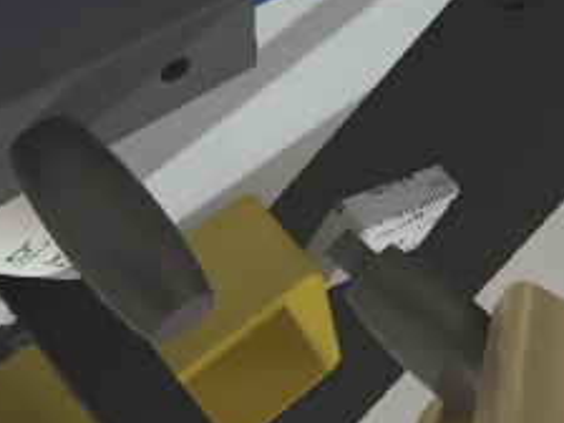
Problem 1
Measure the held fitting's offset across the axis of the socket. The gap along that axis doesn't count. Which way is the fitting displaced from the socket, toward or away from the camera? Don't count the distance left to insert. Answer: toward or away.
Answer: toward
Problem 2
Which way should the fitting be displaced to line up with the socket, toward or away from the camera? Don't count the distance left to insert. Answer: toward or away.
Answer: away
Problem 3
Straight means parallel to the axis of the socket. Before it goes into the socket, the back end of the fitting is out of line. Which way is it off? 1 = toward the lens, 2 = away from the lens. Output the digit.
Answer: 2
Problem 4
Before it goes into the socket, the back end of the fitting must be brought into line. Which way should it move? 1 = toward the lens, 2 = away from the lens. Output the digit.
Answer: 1
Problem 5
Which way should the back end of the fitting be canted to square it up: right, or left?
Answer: It should be canted left.
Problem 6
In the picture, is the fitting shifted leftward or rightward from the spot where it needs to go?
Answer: It's shifted rightward.
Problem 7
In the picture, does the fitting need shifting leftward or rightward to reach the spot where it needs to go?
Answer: It needs shifting leftward.
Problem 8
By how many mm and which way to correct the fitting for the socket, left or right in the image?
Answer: 1.1 mm left
